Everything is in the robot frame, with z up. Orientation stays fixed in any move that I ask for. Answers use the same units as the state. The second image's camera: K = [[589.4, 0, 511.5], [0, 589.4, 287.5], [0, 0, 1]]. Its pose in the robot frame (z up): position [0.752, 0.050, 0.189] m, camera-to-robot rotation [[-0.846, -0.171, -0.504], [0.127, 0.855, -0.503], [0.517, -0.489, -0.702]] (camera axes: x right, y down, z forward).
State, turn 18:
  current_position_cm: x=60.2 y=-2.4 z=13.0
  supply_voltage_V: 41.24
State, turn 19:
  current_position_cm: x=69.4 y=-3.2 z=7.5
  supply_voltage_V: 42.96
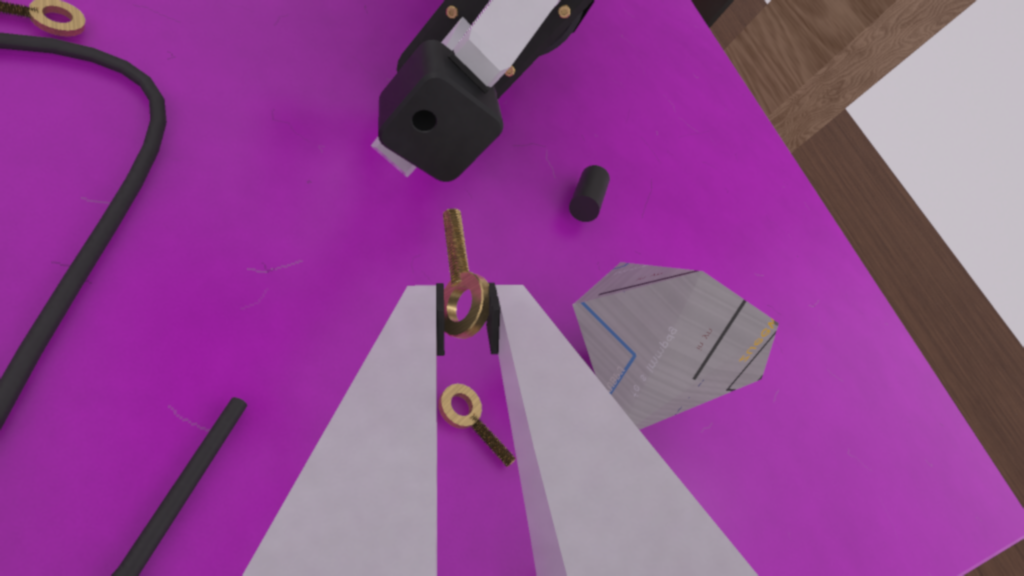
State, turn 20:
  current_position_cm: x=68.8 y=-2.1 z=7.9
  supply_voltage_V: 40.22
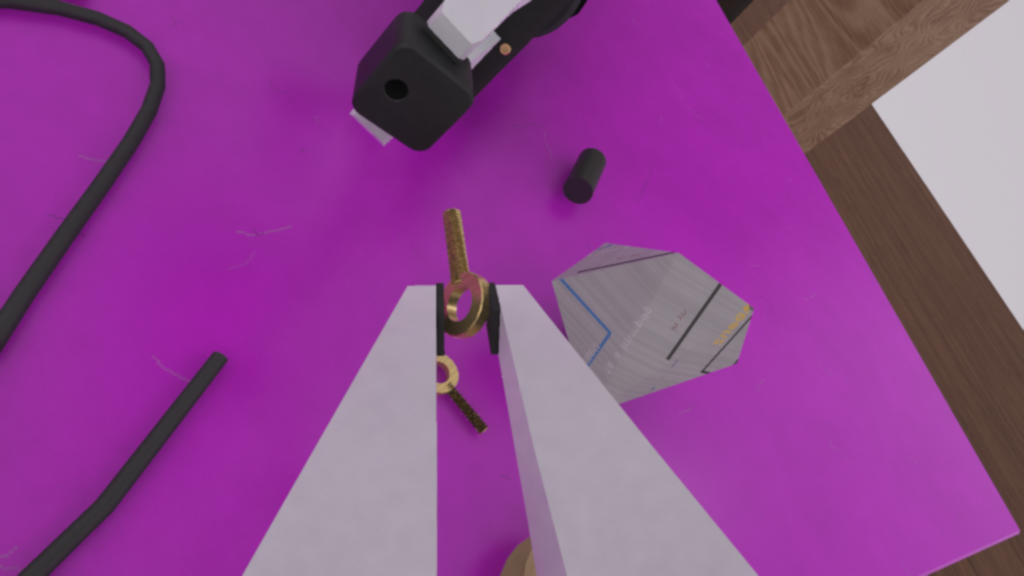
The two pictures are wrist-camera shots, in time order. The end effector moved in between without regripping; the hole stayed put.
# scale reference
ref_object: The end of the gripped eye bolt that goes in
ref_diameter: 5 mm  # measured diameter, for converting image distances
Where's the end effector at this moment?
x=68.8 y=-2.1 z=7.9
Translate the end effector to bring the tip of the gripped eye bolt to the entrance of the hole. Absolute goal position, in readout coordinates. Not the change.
x=71.0 y=-3.8 z=9.7
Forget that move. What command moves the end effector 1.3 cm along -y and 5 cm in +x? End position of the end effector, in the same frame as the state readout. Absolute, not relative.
x=73.8 y=-3.4 z=7.9
